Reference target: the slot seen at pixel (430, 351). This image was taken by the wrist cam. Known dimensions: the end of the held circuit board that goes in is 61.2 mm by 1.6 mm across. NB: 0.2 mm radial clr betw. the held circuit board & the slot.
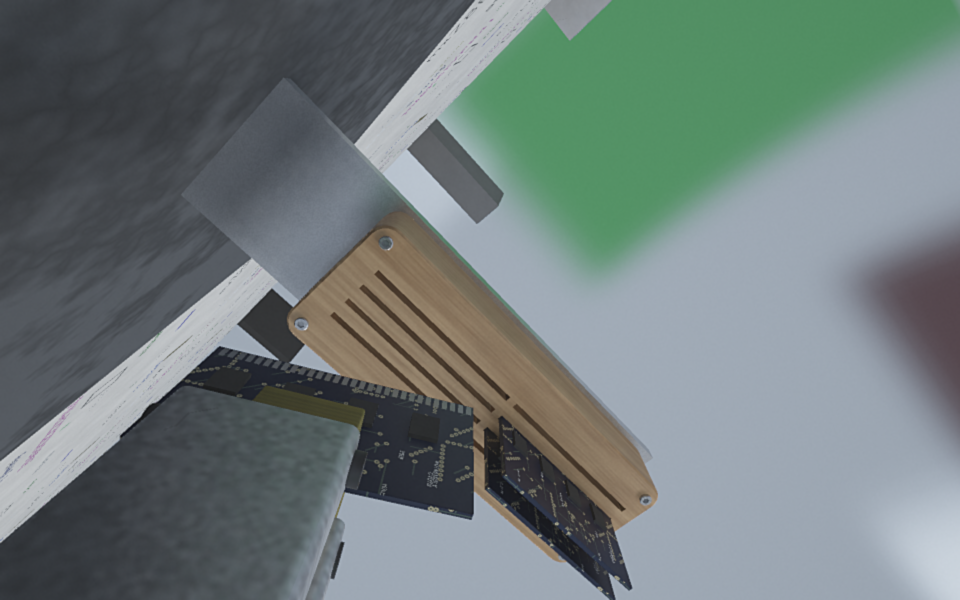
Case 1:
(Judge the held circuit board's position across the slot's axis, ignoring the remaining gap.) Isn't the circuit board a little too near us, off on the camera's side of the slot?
Yes
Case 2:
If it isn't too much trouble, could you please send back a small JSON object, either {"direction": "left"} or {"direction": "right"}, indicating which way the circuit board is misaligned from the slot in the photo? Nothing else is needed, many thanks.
{"direction": "left"}
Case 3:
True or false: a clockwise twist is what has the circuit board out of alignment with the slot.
False
